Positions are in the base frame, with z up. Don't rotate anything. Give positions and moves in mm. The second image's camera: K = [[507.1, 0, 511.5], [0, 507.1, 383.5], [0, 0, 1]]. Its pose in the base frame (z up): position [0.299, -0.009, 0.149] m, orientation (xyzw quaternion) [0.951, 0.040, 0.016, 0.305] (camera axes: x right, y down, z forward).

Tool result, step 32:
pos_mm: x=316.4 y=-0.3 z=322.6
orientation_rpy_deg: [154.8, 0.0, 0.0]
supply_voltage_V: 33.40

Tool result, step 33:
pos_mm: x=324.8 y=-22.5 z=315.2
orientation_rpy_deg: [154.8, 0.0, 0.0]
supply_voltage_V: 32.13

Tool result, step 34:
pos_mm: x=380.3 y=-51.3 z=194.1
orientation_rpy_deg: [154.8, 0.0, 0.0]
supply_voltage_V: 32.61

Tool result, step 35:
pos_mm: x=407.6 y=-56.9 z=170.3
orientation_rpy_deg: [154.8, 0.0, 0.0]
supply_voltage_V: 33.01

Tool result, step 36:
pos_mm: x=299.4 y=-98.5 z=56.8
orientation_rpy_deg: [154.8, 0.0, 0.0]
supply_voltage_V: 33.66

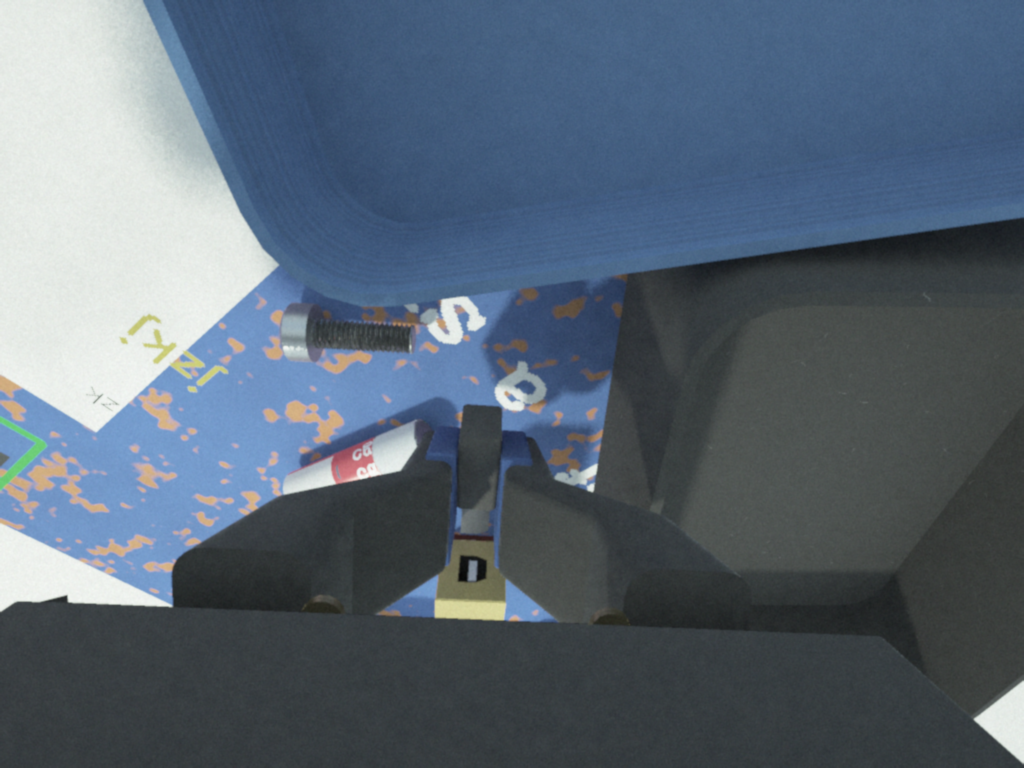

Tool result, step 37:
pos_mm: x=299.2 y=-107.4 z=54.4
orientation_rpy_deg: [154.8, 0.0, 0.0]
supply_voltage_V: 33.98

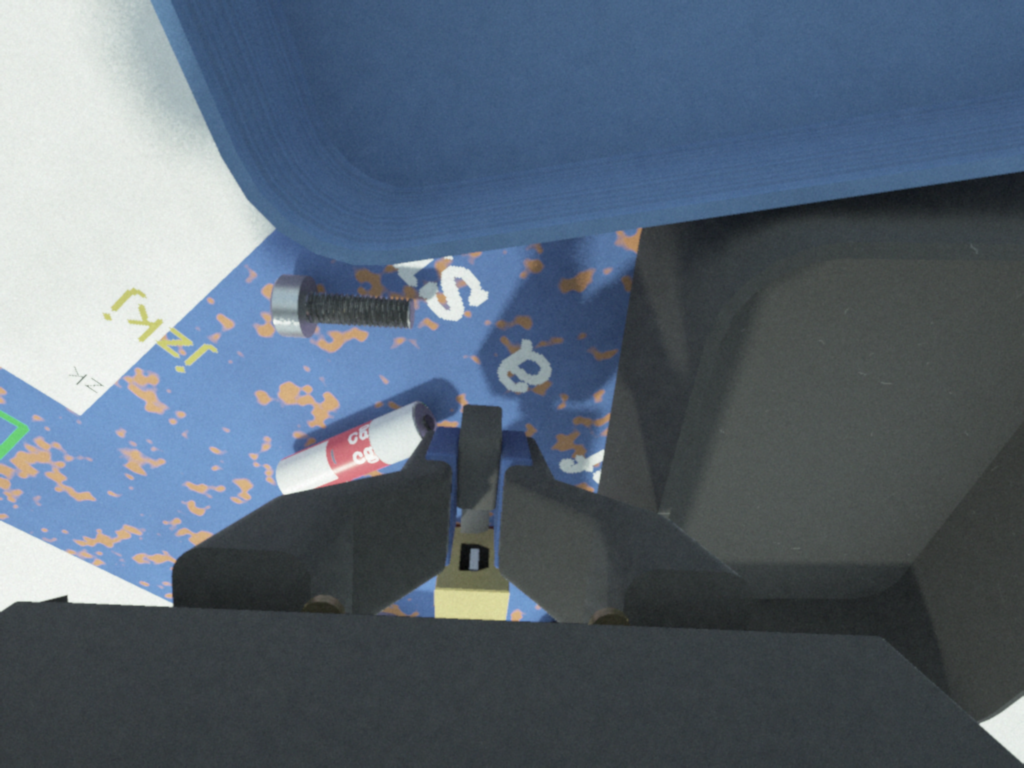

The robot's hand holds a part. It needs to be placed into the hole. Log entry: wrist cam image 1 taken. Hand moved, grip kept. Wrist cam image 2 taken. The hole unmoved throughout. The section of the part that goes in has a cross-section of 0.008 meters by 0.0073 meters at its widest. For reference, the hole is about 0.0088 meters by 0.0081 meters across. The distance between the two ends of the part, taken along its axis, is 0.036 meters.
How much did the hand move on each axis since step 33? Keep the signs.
x=-25.6 y=-84.9 z=-260.8
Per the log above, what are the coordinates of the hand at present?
x=299.2 y=-107.4 z=54.4
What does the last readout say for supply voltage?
33.98 V
